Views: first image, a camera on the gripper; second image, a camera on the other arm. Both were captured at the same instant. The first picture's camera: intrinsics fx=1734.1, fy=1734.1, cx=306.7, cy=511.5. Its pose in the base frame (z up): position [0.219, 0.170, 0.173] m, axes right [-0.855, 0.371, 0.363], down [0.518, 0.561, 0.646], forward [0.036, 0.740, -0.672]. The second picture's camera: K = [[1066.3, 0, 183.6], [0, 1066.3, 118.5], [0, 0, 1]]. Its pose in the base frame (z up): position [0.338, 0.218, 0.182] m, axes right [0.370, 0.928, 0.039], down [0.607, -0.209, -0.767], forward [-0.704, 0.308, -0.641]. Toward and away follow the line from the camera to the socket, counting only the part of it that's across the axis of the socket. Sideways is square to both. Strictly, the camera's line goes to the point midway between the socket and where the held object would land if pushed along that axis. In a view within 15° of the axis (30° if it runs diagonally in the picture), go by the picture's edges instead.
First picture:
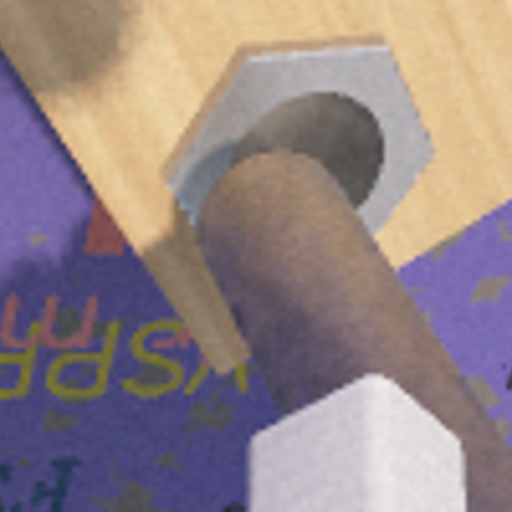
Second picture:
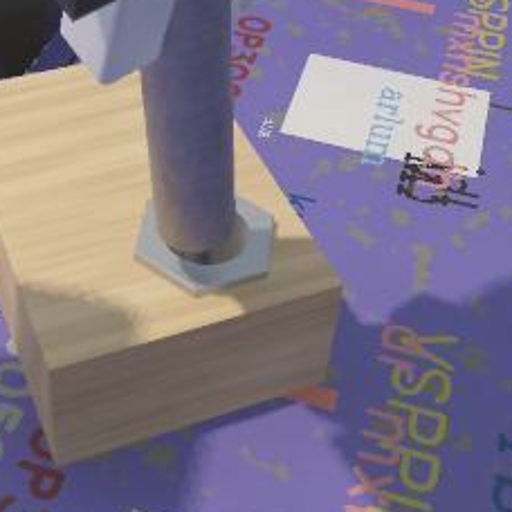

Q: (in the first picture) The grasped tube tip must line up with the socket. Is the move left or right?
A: Right
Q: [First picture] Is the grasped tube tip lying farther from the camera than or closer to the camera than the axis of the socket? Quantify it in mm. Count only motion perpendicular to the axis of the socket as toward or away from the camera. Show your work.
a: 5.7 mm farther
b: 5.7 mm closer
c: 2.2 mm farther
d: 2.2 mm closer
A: The first picture: leading end at (271, 222), socket at (306, 168)
The second picture: leading end at (195, 221), socket at (205, 232)
Let g be the gap along the axis, d the offset away from the first picture's camera, and s the offset to the right in the first picture
s ≈ -5.8 mm
In the first picture it looks 2.1 mm out along the axis: 0.62 g + 0.78 d + 0.02 s = 2.1
In the second picture it looks -2.0 mm across the axis (right is positive): 0.86 d - 0.5 s = -2.0
Solving: g = 10.7 mm, d = -5.7 mm
=> b
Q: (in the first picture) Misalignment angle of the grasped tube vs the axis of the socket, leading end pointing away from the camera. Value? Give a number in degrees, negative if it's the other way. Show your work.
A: If it were straight, the grasped tube would be seen about 39° from end-on
It's seen about 33° from end-on
Its rear end leans 39 - 33 = 6° closer to the camera, so its leading end points farther from the camera
=> 6
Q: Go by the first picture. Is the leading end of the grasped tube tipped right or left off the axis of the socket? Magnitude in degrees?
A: Right, 2°
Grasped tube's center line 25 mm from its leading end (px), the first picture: (351, 363)
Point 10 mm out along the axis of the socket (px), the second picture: (208, 194)
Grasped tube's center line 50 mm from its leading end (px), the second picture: (181, 4)
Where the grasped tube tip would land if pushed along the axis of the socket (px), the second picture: (192, 261)
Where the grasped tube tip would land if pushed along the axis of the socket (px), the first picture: (233, 163)
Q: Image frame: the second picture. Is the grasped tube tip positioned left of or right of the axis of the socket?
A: Left
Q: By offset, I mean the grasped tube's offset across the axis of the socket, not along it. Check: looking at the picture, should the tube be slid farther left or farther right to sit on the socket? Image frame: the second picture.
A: Farther right
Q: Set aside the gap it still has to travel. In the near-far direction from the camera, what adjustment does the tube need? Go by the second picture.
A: Move it farther from the camera.
